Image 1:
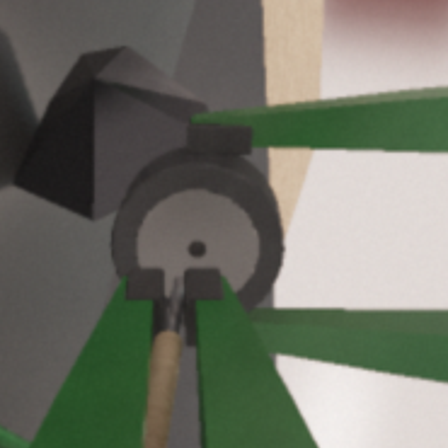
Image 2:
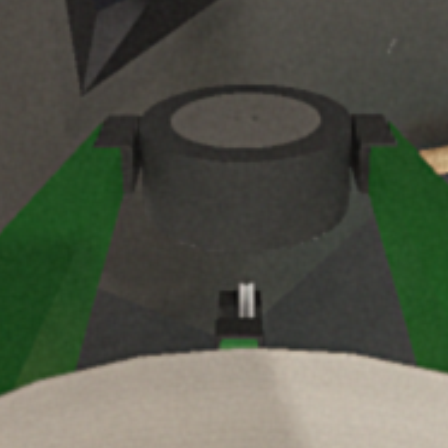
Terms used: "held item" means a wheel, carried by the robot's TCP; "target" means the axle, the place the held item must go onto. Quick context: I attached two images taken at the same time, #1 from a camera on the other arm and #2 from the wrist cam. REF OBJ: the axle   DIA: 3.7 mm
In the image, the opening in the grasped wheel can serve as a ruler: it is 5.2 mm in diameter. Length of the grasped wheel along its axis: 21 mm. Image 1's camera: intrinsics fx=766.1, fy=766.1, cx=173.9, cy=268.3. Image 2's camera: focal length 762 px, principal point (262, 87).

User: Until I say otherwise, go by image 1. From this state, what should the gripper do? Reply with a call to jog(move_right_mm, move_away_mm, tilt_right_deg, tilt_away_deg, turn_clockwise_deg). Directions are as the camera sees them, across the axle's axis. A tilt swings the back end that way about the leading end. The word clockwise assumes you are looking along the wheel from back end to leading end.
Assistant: jog(-2.8, 0.2, 1, 1, 0)

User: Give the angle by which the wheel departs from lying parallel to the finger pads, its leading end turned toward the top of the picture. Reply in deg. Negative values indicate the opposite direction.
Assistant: -1

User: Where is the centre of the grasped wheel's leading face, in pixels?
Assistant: (197, 249)

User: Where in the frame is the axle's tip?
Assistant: (180, 282)

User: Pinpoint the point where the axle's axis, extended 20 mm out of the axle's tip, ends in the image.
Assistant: (186, 254)

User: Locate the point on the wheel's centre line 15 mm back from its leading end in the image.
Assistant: (199, 231)

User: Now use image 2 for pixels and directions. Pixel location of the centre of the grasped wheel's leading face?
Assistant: (247, 201)

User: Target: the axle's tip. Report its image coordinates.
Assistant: (246, 281)

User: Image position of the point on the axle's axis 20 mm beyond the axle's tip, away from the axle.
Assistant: (246, 211)

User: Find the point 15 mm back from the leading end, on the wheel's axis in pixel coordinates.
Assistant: (246, 143)

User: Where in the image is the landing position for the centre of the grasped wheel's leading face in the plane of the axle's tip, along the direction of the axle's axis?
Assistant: (247, 287)

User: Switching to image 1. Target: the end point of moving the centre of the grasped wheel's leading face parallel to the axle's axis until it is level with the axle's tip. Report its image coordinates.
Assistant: (191, 283)
